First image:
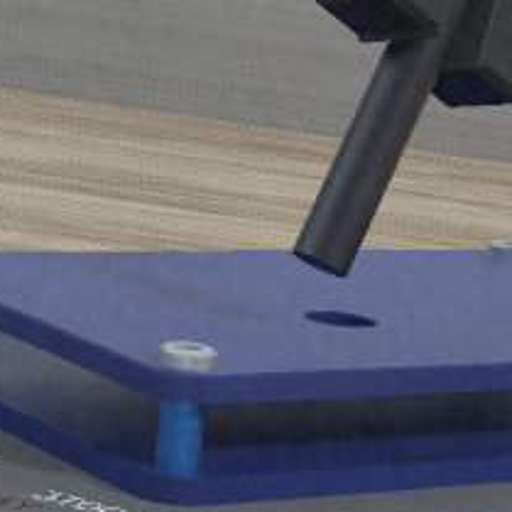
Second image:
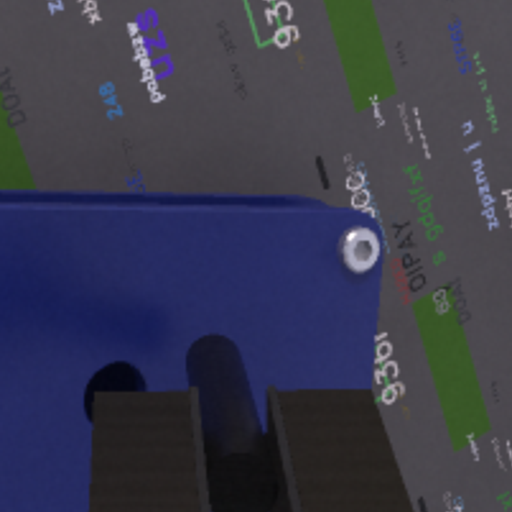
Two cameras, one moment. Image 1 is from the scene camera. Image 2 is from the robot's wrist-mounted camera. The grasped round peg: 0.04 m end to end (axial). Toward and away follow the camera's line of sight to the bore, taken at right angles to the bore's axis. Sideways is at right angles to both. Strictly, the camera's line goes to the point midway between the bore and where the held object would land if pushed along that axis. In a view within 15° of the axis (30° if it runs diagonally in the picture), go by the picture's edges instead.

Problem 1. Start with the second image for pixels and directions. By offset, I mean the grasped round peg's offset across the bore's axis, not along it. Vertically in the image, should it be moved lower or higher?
Lower
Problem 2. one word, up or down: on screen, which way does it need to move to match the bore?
down
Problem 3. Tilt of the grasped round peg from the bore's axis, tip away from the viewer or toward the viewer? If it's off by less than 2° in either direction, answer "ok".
away
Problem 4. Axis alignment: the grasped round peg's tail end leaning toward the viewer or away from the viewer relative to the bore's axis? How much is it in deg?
toward, 21°
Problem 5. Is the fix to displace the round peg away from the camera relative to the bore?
No
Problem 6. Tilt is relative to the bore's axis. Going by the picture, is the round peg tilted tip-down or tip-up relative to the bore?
tip-up
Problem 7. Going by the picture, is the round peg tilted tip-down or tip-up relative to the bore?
tip-up
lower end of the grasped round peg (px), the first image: (318, 264)
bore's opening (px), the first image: (340, 319)
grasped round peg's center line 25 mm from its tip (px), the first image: (405, 76)
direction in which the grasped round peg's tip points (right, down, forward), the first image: [-0.42, 0.91, -0.02]
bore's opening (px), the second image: (116, 397)
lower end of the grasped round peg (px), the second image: (213, 362)
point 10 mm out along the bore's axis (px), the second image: (150, 420)
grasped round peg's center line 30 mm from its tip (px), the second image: (232, 450)
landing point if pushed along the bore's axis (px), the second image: (183, 345)
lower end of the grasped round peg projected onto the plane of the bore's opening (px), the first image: (311, 332)
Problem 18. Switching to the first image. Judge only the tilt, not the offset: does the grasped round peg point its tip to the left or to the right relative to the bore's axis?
left
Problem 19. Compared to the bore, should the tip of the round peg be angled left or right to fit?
Right.
